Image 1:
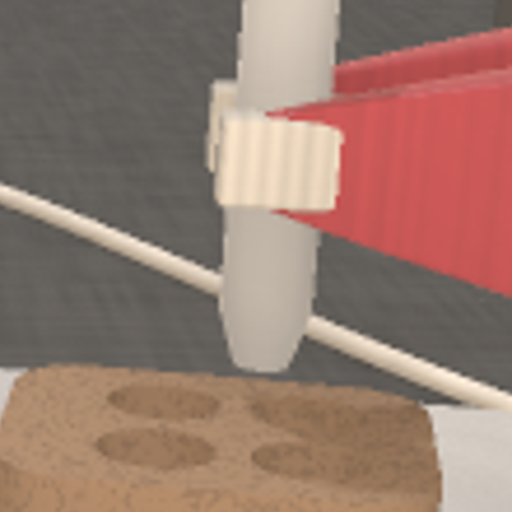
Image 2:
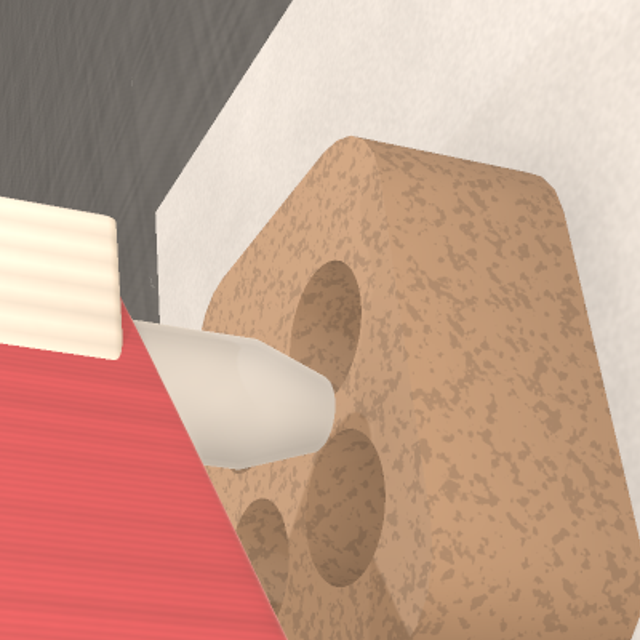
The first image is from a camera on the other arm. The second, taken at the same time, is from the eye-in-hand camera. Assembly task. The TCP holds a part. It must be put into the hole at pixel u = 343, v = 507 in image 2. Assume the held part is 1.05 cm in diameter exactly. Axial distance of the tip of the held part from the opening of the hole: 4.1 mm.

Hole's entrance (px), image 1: (310, 414)
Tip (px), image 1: (260, 363)
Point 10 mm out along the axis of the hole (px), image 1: (318, 329)
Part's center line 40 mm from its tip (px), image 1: (290, 15)
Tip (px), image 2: (316, 414)
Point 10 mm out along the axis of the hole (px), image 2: (231, 493)
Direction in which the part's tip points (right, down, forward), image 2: [0.96, 0.14, 0.25]
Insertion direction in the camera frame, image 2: [0.96, 0.14, 0.25]
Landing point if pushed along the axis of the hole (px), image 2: (361, 420)
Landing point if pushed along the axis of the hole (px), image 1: (257, 398)
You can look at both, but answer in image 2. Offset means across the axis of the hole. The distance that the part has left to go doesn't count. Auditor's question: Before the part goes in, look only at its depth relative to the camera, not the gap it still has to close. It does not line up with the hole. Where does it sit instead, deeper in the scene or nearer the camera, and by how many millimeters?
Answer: Nearer the camera, 1.3 mm
